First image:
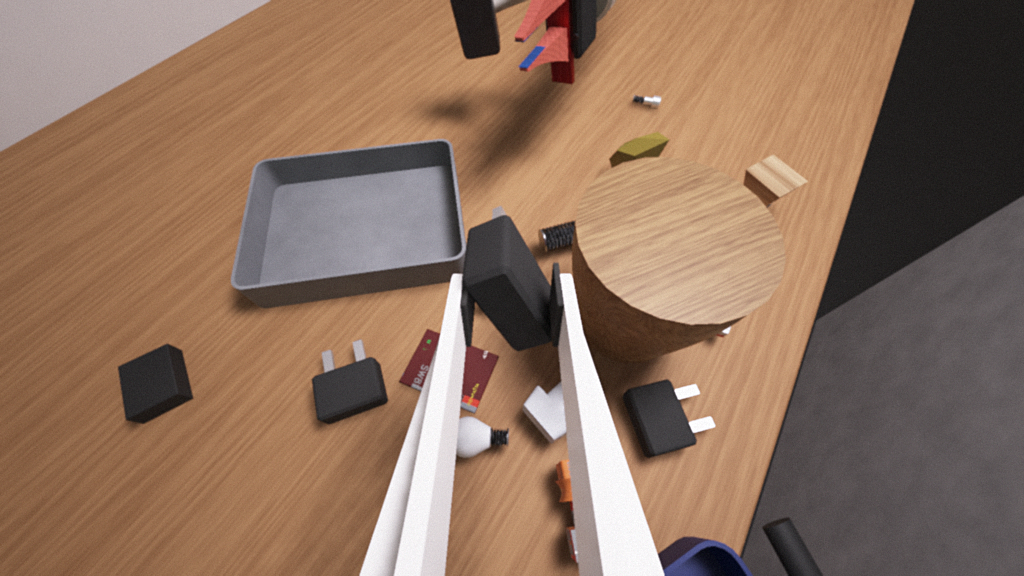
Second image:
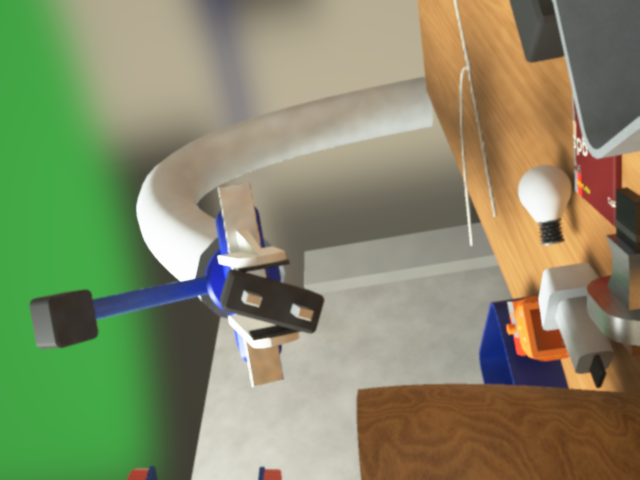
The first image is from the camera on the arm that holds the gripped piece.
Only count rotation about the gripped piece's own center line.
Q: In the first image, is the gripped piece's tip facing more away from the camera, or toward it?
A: away
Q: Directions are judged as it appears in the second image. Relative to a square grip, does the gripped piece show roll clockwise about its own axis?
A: yes
